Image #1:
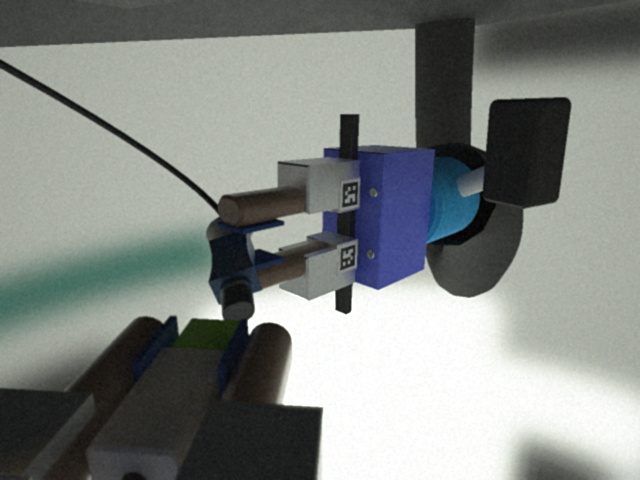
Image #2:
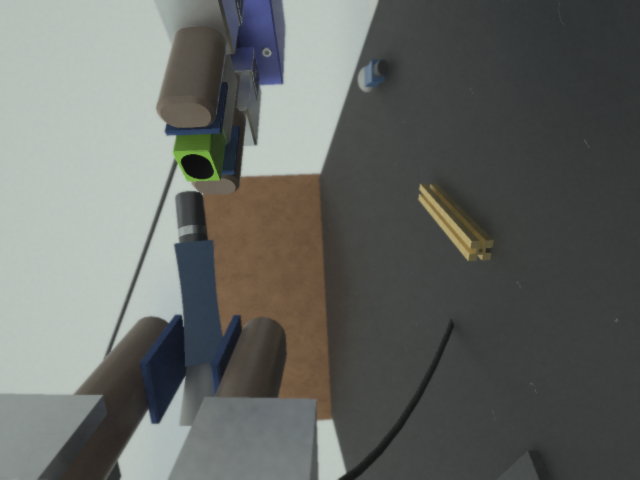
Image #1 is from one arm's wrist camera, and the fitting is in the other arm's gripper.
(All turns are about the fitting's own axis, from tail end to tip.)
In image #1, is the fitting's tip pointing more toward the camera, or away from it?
Toward
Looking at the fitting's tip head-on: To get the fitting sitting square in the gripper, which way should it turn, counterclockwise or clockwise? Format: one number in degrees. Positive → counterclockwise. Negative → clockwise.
-18
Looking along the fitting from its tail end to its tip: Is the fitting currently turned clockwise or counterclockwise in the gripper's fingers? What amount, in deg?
Clockwise, 18°
